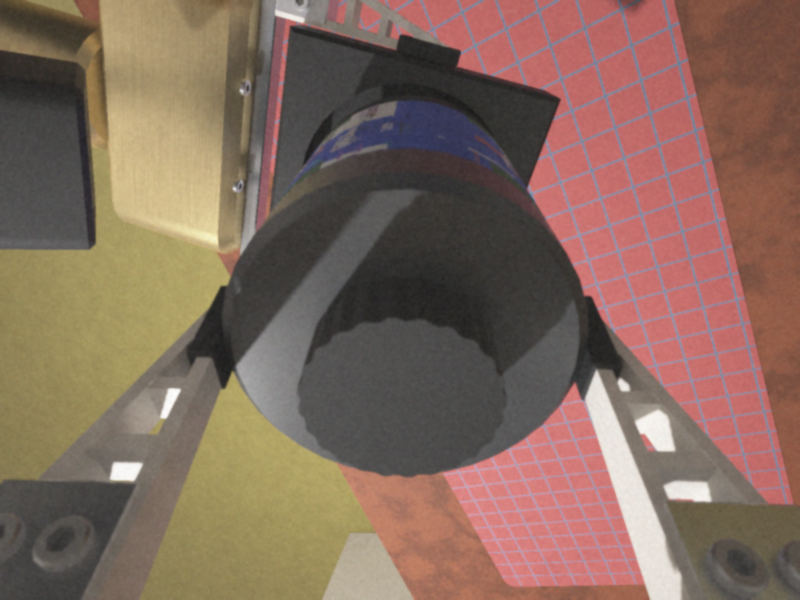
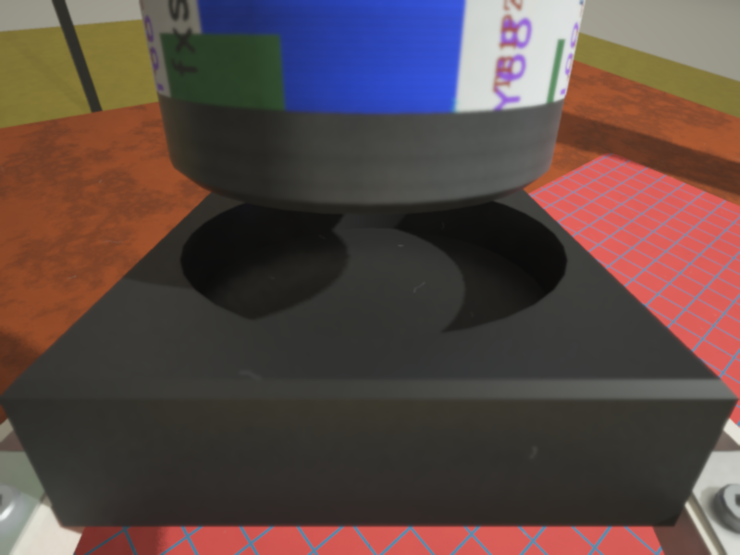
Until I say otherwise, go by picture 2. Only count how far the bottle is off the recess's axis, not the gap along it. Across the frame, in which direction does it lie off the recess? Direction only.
left
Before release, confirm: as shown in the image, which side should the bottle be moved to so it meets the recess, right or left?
Right
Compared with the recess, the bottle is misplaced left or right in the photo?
Left
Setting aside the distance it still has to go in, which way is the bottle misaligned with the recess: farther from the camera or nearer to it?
Farther
